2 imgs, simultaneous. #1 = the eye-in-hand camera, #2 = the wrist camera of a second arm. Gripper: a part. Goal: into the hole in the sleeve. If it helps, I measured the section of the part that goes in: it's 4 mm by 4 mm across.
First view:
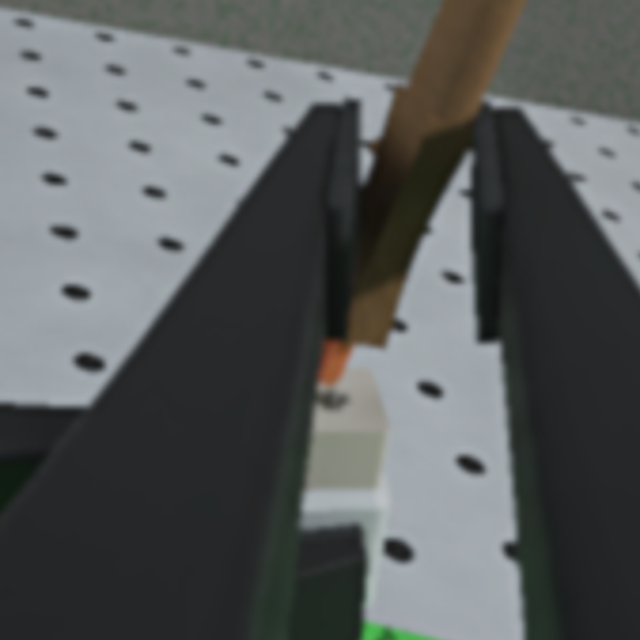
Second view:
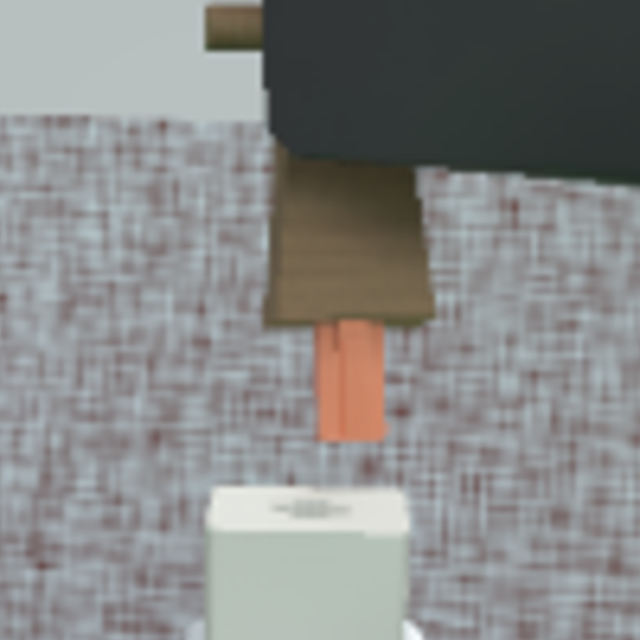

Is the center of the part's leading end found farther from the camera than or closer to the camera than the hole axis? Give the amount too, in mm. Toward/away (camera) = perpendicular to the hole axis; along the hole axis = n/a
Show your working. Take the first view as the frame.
The first view: leading end at (321, 375), hole at (330, 398)
The second view: leading end at (351, 439), hole at (308, 508)
Let g be the gap along the axis, d the offset away from the first view's camera, and s the offset to the right in the first view
s ≈ -1.4 mm
In the first view it looks 2.3 mm out along the axis: 0.82 g + 0.57 d = 2.3
In the second view it looks 2.5 mm across the axis (right is positive): -0.97 d + 0.26 s = 2.5
Solving: g = 4.9 mm, d = -3.0 mm
Answer: 3.0 mm closer

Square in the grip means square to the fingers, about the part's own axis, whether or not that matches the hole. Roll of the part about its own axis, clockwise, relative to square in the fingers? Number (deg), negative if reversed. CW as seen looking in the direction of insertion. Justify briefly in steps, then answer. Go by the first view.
Across its leading end, its midline runs from (306, 373) to (337, 377)
Square in the fingers, that would run from (305, 369) to (338, 381)
So it's rolled about 25° counterclockwise
Answer: -25

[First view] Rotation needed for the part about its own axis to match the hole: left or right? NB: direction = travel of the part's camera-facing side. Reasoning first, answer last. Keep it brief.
Across its leading end, its midline runs from (306, 373) to (337, 377)
Matched to the hole, that would run from (305, 371) to (337, 379)
So it's rolled about 10° right
Answer: Left

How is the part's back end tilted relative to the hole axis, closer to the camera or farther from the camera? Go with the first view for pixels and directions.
Farther

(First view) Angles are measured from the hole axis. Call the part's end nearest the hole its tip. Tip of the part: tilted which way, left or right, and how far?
13° to the left
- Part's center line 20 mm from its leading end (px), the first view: (388, 220)
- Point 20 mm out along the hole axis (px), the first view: (355, 246)
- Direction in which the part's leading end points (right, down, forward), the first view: [-0.38, 0.91, 0.18]
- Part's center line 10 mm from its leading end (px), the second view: (346, 276)
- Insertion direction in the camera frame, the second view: [-0.02, 0.98, 0.21]
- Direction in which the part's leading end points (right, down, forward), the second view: [0.03, 1.00, -0.04]
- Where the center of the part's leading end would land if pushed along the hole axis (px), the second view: (349, 517)
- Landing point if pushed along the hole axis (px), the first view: (315, 411)

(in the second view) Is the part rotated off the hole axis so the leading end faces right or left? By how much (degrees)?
3° right

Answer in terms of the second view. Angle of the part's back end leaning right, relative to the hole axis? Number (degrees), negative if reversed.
-3
